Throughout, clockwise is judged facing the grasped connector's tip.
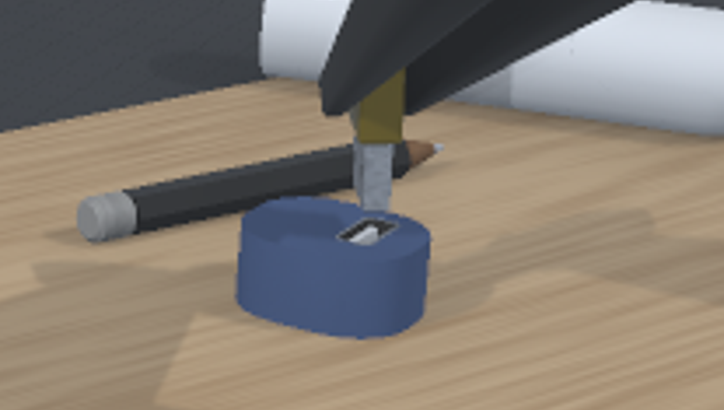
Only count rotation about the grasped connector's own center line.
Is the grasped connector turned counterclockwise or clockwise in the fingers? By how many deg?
11 degrees counterclockwise
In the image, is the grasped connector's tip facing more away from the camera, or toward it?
Away
